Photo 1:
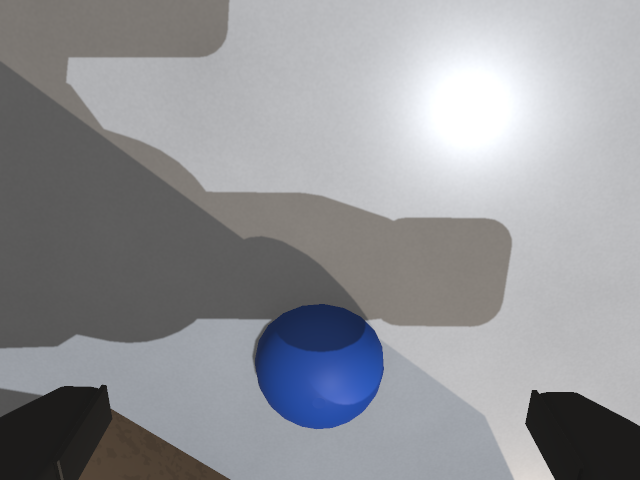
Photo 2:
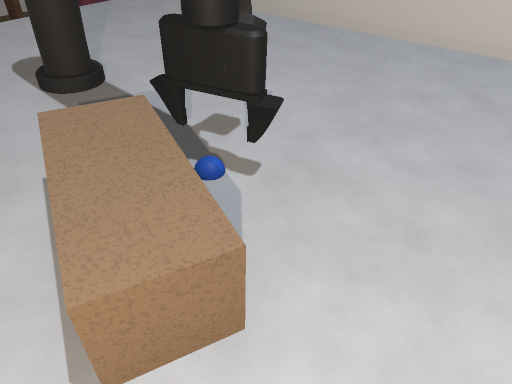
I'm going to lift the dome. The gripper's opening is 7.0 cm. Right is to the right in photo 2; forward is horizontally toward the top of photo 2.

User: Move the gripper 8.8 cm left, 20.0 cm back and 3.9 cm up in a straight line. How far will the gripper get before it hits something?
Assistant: About 2.2 cm
